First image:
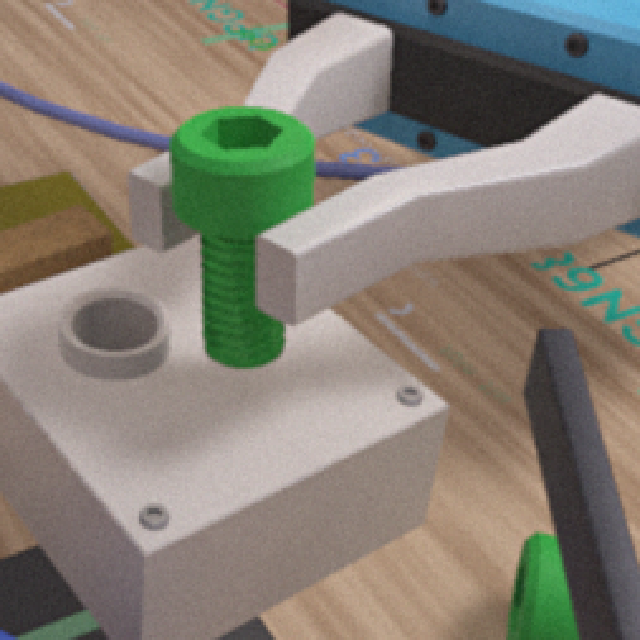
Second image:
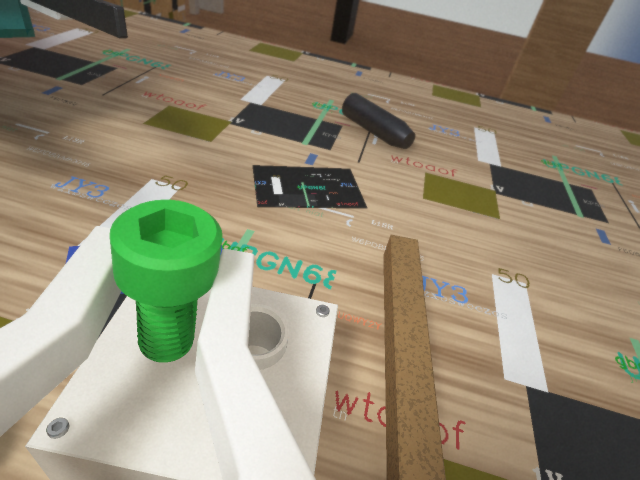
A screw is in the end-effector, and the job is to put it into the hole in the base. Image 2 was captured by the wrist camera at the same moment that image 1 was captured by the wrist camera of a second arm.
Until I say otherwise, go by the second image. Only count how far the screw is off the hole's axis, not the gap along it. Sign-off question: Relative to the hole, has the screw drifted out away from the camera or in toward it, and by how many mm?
In toward the camera, 4.4 mm
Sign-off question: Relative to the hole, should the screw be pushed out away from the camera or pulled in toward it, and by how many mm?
Out away from the camera, 4.4 mm
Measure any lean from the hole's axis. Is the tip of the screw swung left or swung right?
It's swung left.
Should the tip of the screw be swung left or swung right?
It should be swung right.
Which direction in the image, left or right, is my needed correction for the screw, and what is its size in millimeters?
Right, 27.1 mm
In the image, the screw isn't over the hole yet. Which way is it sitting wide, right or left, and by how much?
Left, 27.1 mm
